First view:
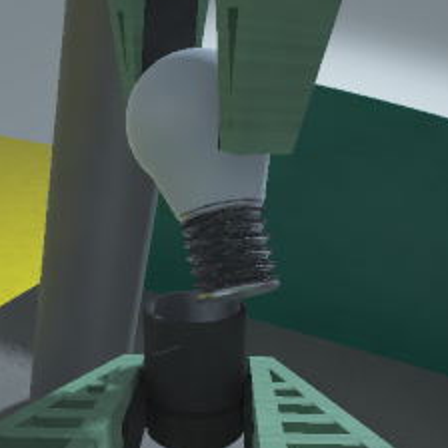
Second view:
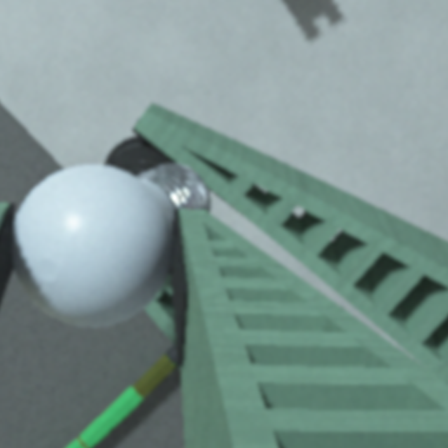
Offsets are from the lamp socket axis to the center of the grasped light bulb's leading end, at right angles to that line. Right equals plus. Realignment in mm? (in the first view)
-6.9 mm

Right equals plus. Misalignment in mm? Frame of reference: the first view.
6.9 mm

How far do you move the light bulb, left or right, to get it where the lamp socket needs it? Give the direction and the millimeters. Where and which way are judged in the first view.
6.9 mm left

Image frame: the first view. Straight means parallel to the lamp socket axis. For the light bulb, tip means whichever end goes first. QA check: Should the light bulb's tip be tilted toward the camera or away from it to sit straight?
The tip should be tilted 25° away from the camera.

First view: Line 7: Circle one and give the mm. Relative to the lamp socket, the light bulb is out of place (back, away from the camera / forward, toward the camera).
Forward, toward the camera, 3.0 mm

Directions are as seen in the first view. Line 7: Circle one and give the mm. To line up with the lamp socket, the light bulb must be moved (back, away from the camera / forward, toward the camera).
Back, away from the camera, 3.0 mm

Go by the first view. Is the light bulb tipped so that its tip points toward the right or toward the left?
Its tip points toward the right.

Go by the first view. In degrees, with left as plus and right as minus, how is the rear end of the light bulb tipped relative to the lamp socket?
+12°

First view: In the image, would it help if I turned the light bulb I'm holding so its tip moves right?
No
